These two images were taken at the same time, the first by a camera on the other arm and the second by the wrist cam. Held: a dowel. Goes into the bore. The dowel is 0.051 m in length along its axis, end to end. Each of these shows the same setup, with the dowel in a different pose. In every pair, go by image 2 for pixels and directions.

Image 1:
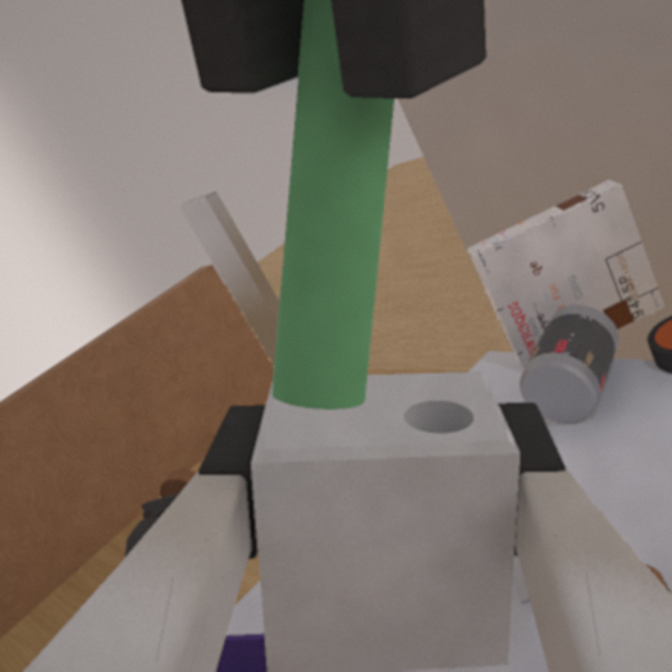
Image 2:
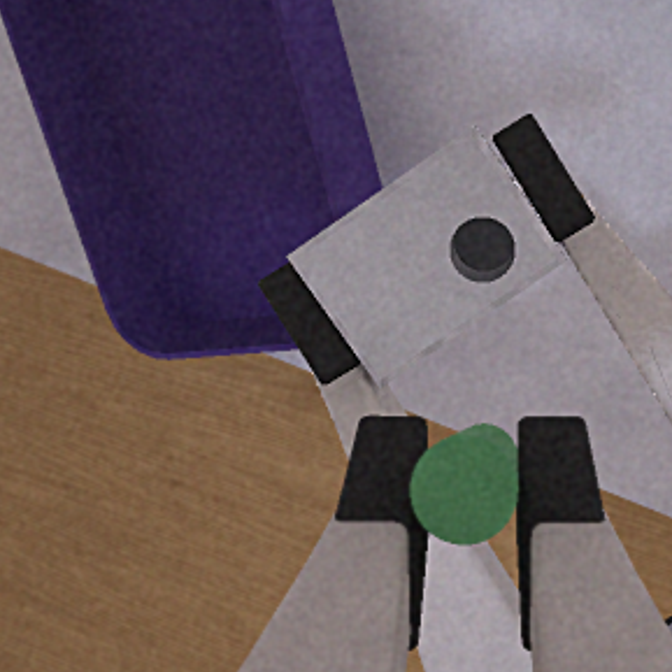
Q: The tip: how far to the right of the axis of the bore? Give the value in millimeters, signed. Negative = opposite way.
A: 0.5
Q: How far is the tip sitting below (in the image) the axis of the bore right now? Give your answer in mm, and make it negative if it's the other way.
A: 26.3
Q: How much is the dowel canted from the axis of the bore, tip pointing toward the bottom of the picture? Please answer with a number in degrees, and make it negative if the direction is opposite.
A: 13
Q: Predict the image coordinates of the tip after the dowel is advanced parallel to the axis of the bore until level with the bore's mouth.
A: x=485, y=430
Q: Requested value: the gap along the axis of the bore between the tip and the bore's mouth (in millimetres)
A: 14.0 mm

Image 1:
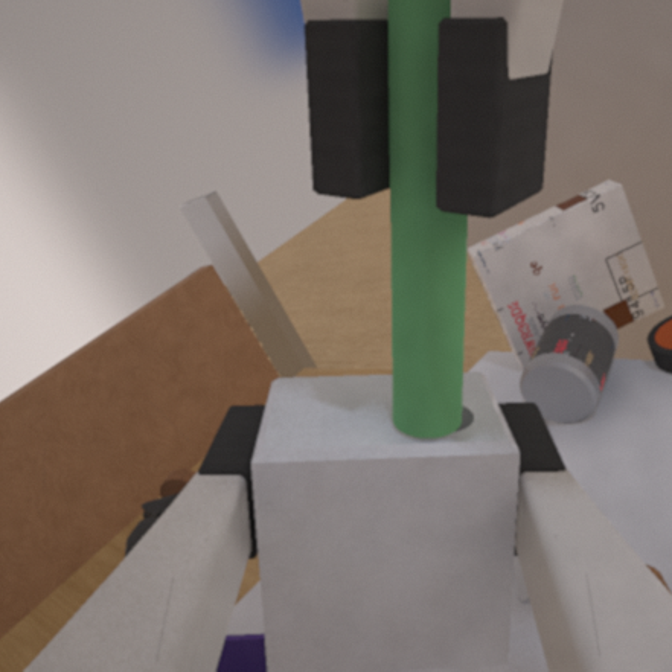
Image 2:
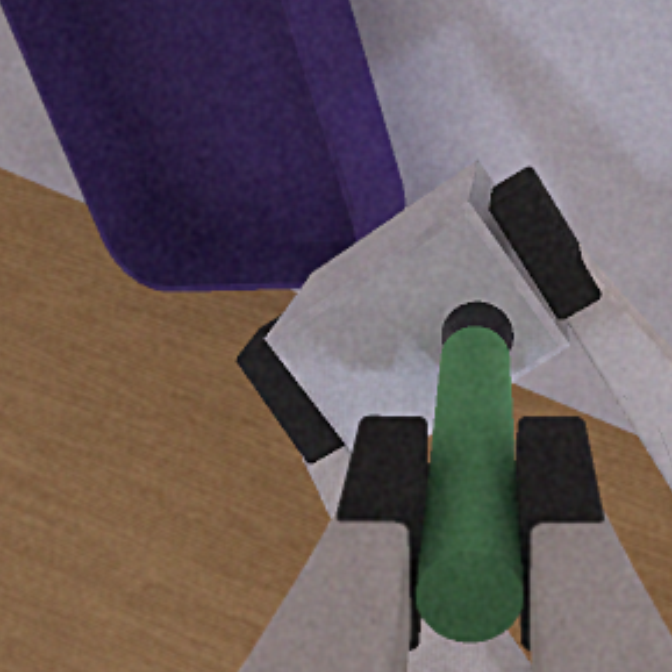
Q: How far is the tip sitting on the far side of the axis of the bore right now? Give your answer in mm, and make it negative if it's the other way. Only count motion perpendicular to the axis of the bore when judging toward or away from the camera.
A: 2.9
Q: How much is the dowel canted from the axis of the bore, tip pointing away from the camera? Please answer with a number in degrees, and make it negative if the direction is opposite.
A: -3
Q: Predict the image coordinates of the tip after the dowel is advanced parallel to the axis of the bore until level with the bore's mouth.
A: x=475, y=356
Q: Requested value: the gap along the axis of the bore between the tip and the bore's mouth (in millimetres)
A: 0.8 mm

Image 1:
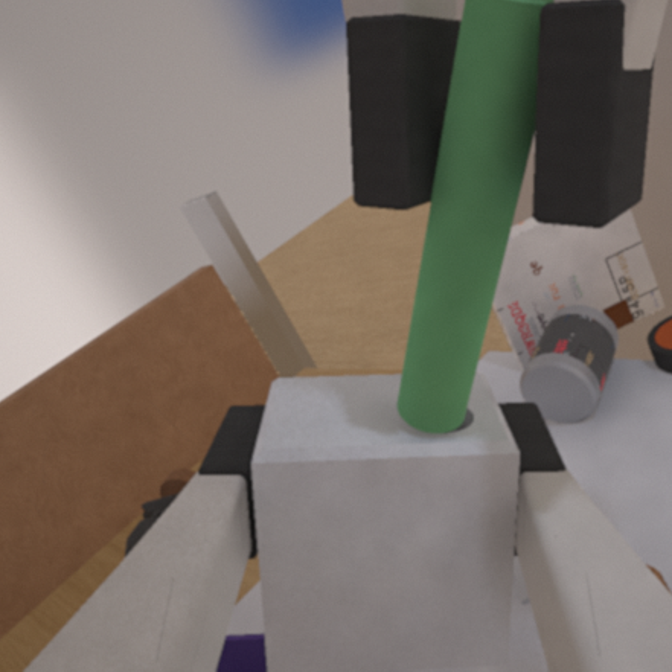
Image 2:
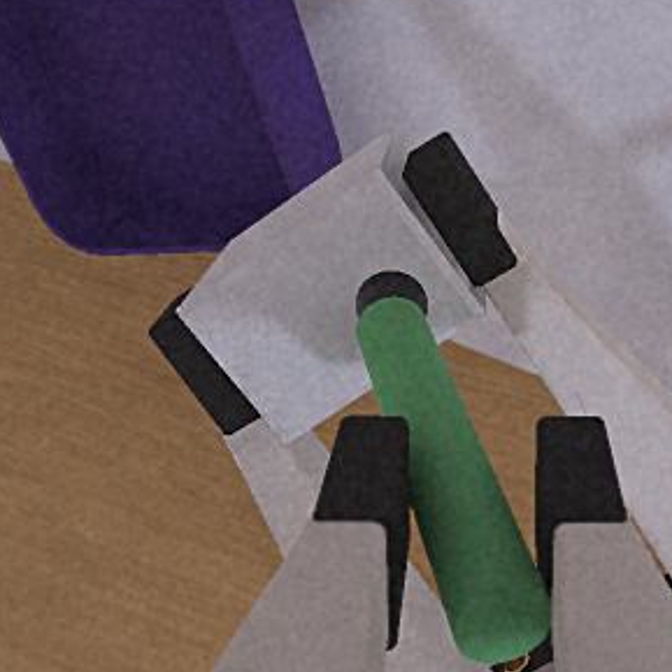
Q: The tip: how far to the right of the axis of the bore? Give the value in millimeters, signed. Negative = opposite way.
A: 0.5
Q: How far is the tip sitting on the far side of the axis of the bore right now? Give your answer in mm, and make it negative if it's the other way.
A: 2.2
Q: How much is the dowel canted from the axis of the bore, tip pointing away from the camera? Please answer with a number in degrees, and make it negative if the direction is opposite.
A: -7
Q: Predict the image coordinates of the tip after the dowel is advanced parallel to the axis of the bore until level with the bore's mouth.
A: x=392, y=322
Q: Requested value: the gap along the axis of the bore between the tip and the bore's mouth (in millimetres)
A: 2.2 mm

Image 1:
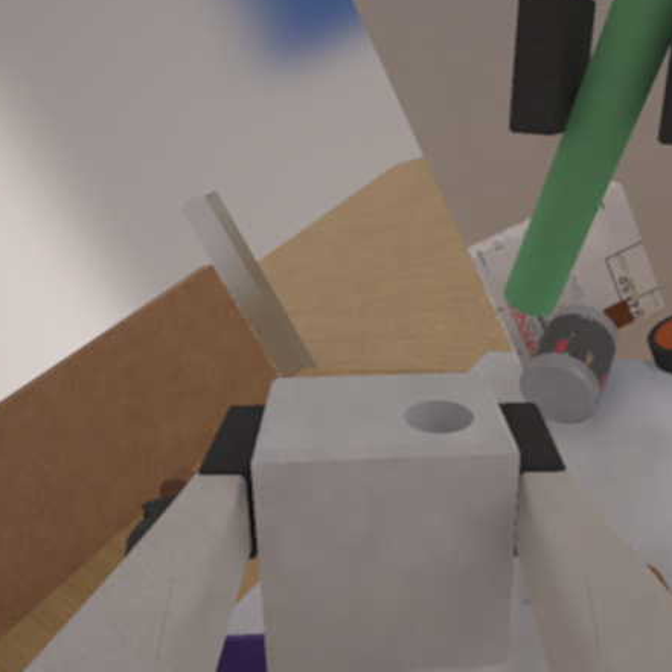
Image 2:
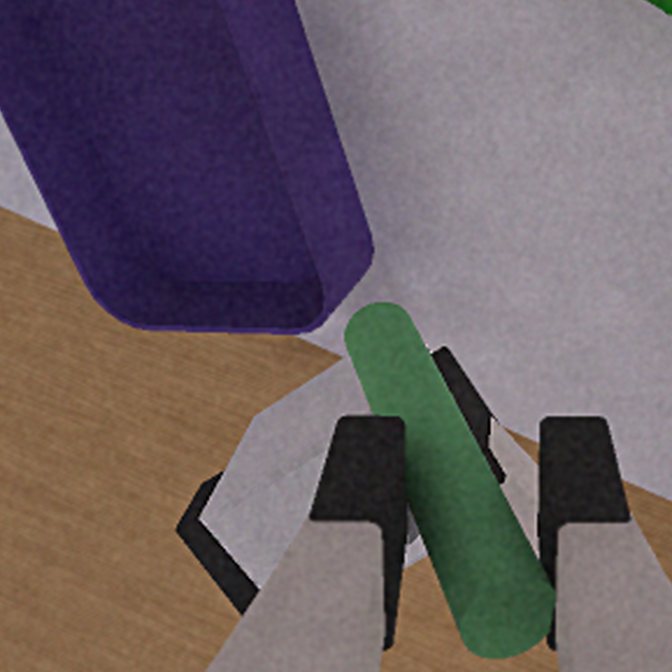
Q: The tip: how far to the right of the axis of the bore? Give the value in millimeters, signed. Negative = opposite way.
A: -8.1
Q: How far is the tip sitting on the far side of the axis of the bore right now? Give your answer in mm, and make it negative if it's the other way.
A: -30.7
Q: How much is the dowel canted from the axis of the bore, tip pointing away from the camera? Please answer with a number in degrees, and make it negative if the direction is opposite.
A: -3
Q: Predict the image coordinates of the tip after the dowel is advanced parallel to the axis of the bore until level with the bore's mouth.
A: x=386, y=312
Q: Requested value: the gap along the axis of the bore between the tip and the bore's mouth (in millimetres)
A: 7.5 mm

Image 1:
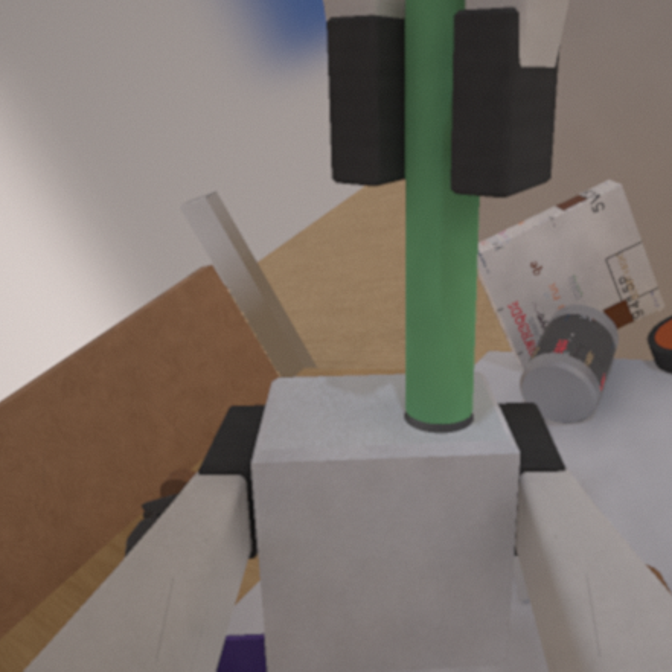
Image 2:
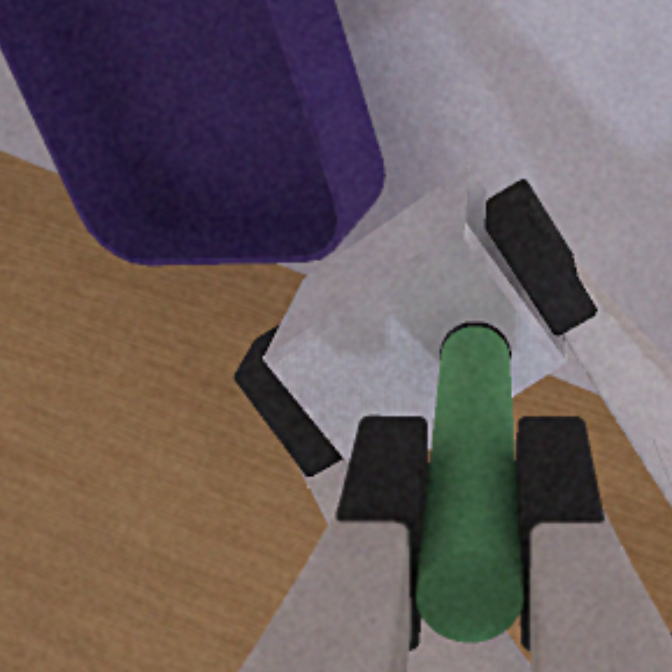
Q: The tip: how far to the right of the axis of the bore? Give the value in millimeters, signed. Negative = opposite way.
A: 0.0
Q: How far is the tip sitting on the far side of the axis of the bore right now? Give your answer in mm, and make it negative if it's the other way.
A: 0.0
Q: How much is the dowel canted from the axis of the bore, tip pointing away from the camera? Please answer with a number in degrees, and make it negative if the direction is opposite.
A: 0
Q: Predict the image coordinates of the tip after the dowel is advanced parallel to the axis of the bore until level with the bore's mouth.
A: x=475, y=354
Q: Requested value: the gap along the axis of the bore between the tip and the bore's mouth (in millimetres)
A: 1.2 mm

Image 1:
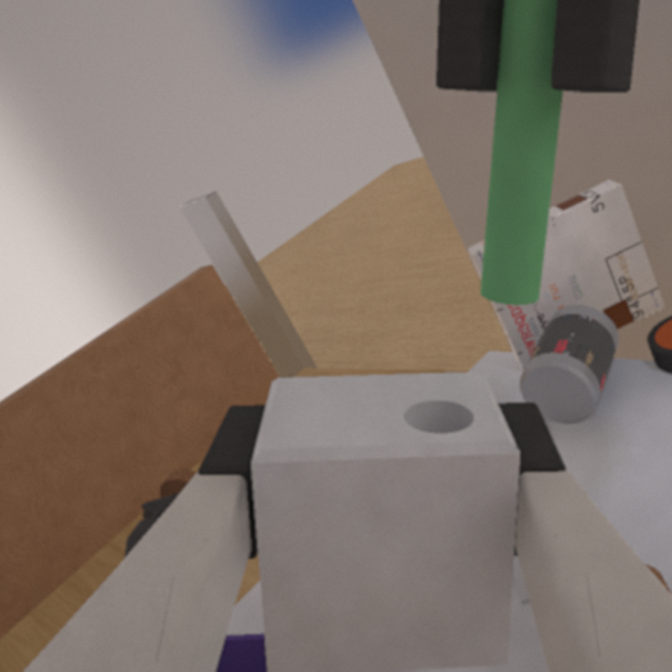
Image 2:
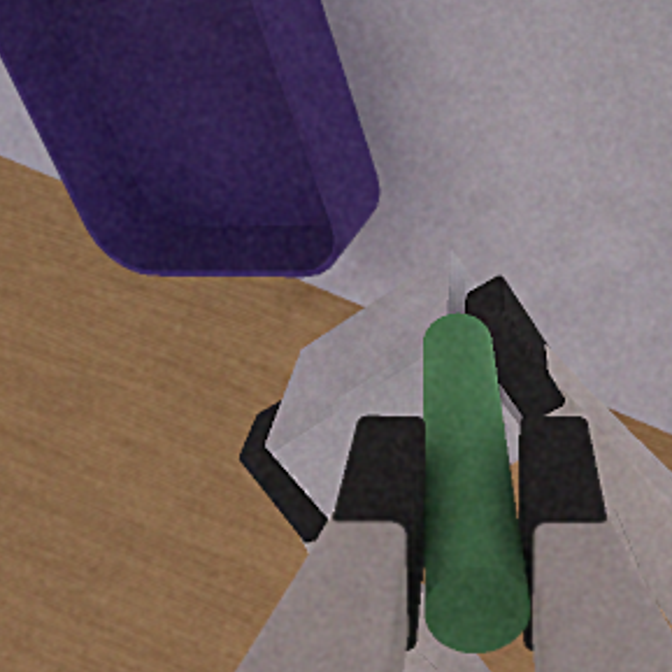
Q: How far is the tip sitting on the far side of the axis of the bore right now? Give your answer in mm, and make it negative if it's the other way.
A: -21.3
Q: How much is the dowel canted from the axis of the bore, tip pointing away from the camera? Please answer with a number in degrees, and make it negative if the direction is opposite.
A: -1
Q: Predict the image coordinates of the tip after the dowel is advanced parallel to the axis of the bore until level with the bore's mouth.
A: x=459, y=310
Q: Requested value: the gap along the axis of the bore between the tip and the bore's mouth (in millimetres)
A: 11.5 mm
